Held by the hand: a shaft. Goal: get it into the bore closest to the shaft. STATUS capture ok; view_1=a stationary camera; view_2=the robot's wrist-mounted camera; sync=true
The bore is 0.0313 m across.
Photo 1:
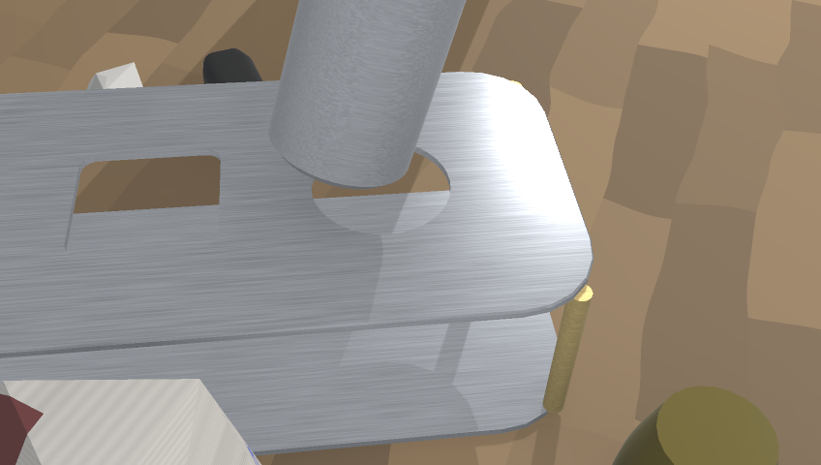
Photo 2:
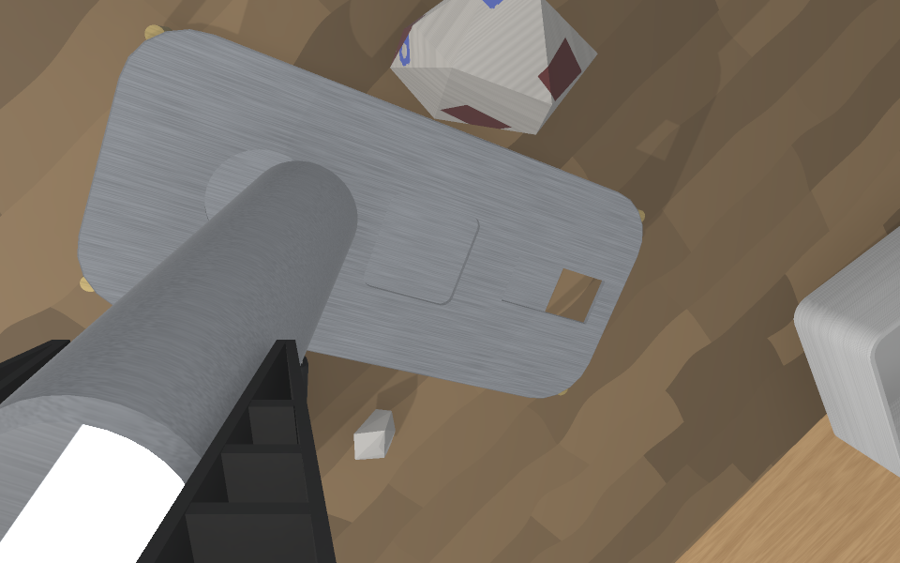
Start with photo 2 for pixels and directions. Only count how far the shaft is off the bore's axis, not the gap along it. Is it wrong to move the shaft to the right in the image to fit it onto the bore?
Yes
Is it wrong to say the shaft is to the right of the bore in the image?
No
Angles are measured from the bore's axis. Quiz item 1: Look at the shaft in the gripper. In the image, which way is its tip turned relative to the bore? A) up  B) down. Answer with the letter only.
A
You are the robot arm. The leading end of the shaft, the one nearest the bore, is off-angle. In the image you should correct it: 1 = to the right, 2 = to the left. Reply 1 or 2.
2
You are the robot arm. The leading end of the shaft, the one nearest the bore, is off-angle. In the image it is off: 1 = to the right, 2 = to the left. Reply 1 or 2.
1
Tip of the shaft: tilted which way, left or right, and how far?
18.4° to the right
